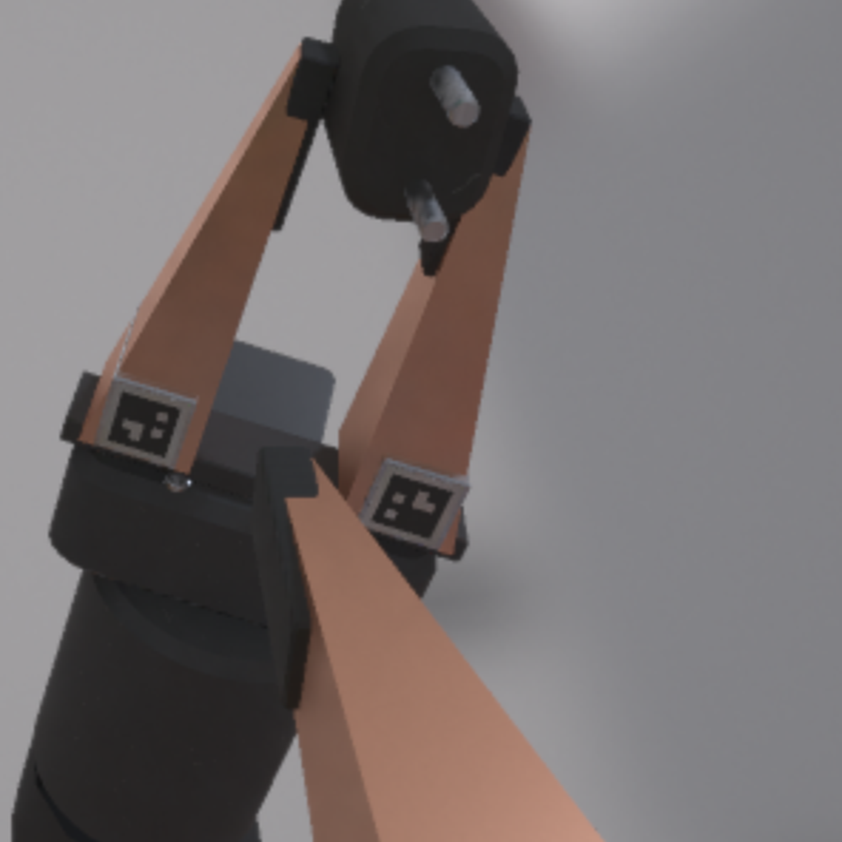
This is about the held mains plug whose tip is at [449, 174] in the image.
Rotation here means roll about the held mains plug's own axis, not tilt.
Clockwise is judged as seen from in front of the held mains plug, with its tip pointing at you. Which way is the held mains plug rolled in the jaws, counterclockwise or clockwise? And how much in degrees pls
counterclockwise, 9 degrees

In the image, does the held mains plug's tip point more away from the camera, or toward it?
toward
